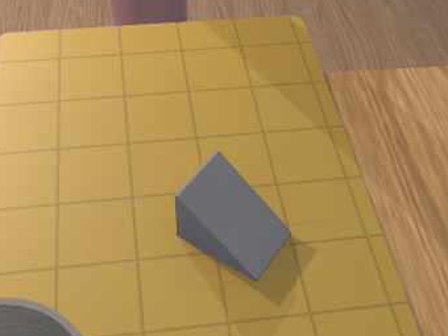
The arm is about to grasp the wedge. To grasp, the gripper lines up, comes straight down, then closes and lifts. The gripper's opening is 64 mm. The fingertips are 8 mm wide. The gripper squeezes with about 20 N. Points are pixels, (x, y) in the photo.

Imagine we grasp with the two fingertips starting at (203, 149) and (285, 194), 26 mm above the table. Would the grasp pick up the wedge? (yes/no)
no
